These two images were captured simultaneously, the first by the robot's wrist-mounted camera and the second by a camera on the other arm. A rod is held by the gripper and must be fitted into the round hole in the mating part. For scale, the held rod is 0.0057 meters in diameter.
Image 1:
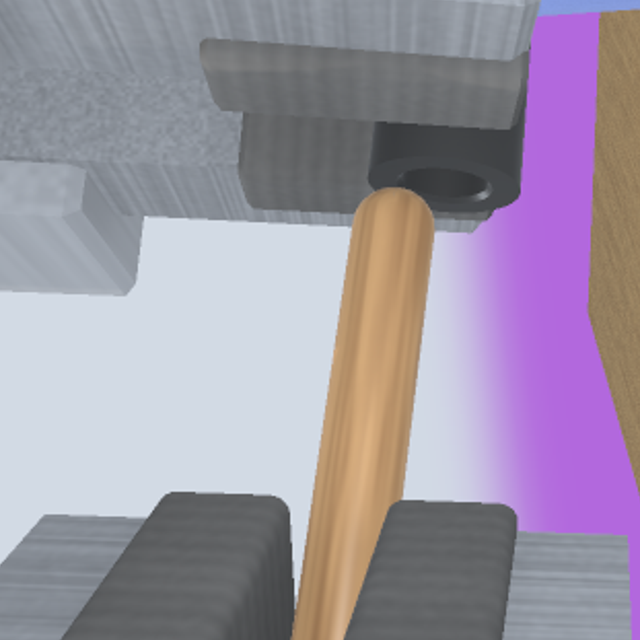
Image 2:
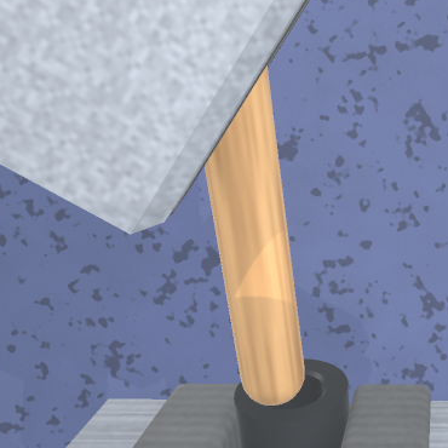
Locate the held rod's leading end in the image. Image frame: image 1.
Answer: (398, 190)
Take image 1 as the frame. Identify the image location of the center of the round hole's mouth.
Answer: (444, 186)
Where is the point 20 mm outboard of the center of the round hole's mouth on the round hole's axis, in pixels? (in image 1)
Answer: (418, 467)
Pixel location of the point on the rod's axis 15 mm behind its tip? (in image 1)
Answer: (370, 400)
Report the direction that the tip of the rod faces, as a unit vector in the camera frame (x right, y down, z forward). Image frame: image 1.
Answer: [0.07, -0.94, 0.33]
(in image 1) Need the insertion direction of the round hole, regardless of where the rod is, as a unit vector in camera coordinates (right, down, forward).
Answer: [0.05, -0.95, 0.30]
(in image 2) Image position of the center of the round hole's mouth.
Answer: (291, 388)
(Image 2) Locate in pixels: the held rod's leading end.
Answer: (276, 399)
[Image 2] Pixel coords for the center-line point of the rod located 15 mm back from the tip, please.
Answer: (255, 251)
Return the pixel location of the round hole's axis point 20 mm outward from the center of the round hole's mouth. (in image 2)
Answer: (271, 191)
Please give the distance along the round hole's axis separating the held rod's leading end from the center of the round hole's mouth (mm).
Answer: 0.9
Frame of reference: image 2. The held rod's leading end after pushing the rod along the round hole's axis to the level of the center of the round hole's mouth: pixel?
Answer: (277, 407)
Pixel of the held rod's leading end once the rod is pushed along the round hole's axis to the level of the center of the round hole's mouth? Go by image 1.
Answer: (400, 178)
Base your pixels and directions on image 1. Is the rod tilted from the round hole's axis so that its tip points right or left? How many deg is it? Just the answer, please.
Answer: 1 degree right
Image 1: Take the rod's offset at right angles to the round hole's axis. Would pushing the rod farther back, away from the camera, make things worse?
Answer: No
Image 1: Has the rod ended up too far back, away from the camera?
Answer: No
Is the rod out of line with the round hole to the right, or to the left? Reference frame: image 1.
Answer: left
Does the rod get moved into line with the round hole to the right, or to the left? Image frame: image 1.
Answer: right
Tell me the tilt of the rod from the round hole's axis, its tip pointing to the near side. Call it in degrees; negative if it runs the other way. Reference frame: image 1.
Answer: -1
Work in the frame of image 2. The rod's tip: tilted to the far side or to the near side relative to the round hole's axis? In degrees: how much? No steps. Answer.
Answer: 1 degree to the far side
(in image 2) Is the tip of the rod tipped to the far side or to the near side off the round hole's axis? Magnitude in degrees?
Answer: 1 degree to the far side
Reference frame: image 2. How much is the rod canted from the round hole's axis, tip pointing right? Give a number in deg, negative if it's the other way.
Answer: 1
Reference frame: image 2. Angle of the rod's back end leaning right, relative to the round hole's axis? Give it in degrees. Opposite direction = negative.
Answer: -1
